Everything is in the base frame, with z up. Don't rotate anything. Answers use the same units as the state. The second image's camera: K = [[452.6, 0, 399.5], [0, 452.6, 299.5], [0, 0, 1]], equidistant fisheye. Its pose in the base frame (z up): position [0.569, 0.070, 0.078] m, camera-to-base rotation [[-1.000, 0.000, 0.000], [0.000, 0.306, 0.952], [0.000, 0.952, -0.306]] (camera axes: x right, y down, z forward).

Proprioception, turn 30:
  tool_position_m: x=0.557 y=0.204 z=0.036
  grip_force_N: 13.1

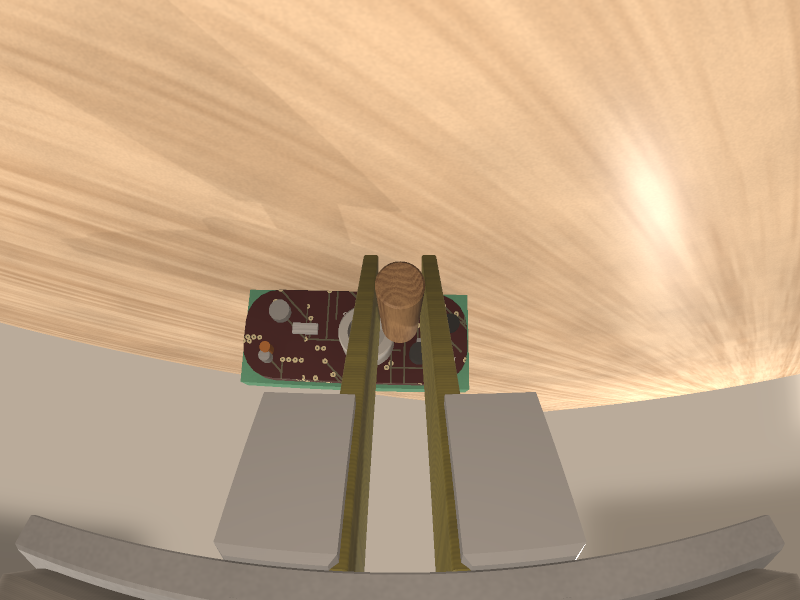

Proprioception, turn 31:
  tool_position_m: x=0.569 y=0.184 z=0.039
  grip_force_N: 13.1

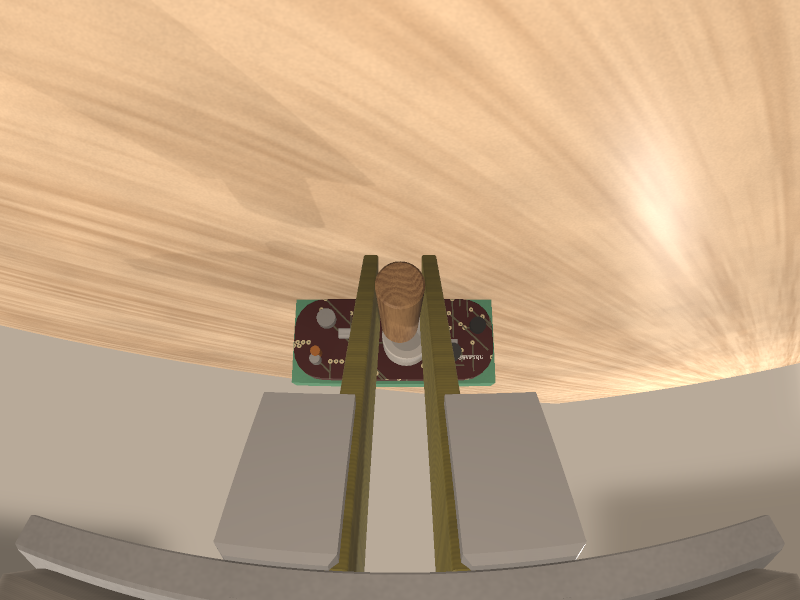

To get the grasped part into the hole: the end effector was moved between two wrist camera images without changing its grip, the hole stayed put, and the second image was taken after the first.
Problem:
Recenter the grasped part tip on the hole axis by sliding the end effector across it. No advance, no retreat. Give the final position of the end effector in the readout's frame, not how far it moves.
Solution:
x=0.567 y=0.184 z=0.037
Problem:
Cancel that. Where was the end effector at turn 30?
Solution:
x=0.557 y=0.204 z=0.036
